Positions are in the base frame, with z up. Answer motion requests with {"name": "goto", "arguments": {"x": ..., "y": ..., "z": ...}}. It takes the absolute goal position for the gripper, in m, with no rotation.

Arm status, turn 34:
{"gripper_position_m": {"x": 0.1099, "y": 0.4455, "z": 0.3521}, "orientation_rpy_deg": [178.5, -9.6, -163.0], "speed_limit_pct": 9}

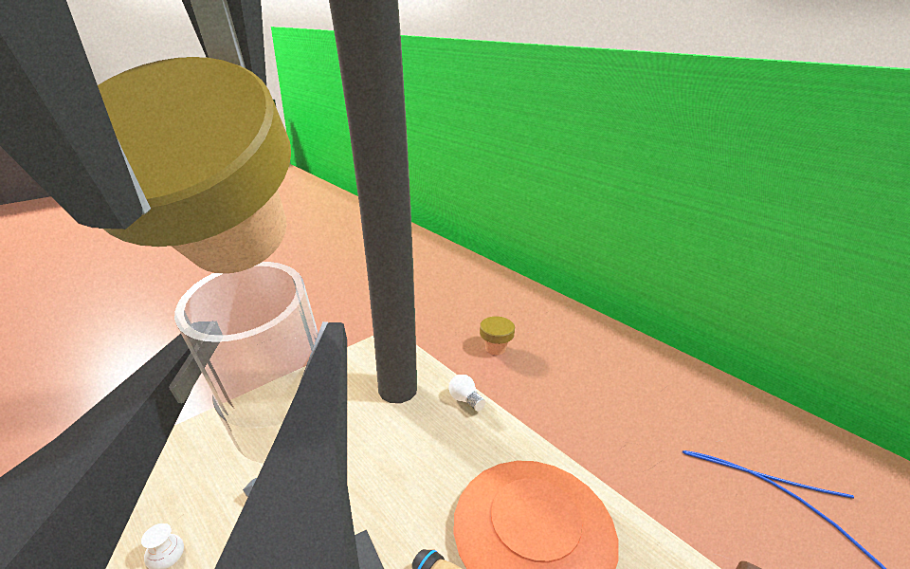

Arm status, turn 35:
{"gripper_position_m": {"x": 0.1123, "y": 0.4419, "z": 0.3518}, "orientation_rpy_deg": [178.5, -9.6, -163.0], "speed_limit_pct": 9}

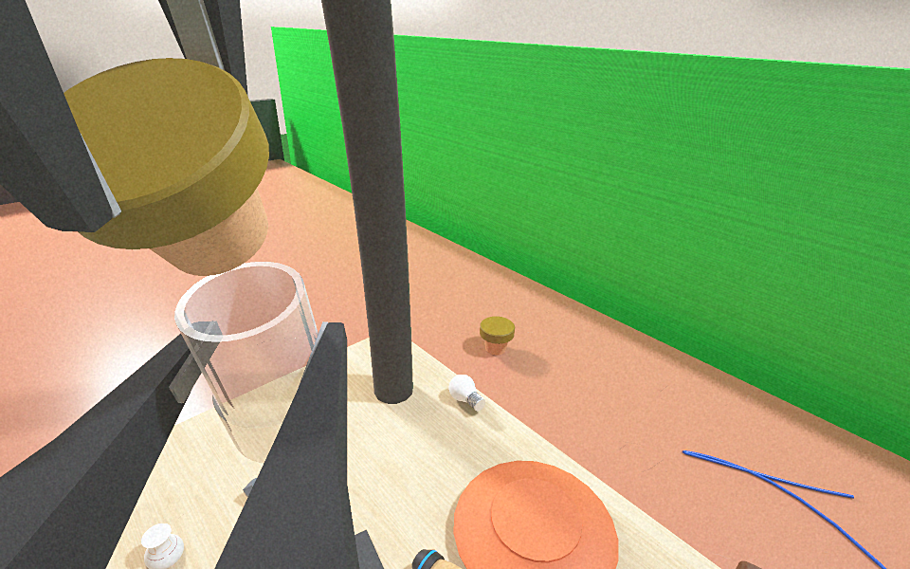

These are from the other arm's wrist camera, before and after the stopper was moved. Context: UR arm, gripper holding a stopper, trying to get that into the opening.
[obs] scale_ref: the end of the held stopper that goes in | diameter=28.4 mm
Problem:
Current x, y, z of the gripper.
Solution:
{"x": 0.1123, "y": 0.4419, "z": 0.3518}
